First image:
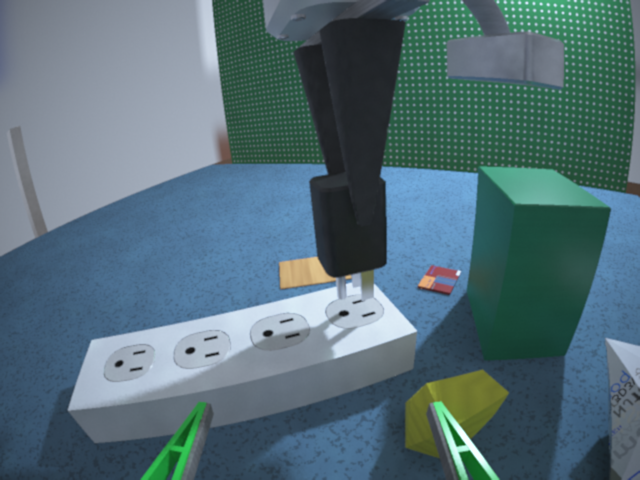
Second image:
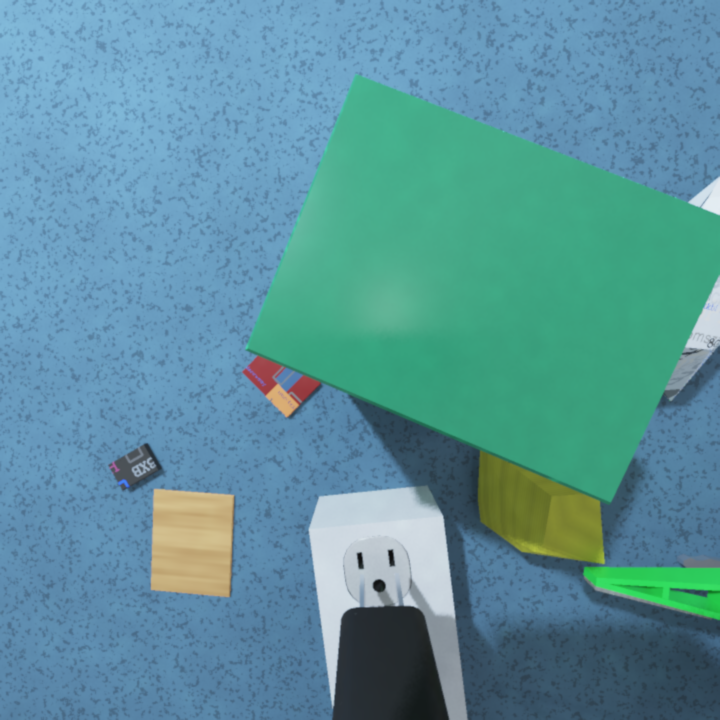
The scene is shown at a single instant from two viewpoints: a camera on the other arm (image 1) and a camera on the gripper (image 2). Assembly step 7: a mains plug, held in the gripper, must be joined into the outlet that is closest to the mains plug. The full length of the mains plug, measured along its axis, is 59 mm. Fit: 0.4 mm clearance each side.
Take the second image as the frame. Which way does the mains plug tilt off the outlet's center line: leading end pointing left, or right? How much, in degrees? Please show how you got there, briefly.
Leading end at (380, 594)
30 mm back along its center line: (388, 696)
If it were straight, that would be at (388, 696)
The difference has a component of 0.0 px right
At about 3.9 px/mm, that's 0.0 / 3.9 = 0.0 mm
Its back end leans asin(0.0 / 30) = 0° that way
Answer: 0 degrees

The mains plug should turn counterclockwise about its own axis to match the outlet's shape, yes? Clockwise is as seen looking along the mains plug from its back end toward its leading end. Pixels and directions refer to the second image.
Yes

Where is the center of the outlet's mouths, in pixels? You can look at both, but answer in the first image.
(354, 310)

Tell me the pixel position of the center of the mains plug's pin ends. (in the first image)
(353, 294)

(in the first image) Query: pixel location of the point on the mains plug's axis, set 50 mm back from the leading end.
(347, 198)

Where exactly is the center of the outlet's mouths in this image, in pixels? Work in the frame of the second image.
(377, 571)

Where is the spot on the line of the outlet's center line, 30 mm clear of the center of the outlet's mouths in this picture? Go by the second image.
(382, 651)

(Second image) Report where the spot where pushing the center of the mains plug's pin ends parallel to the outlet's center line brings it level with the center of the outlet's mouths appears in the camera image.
(379, 572)

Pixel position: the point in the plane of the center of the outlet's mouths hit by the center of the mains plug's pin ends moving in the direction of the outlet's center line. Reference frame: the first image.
(354, 311)
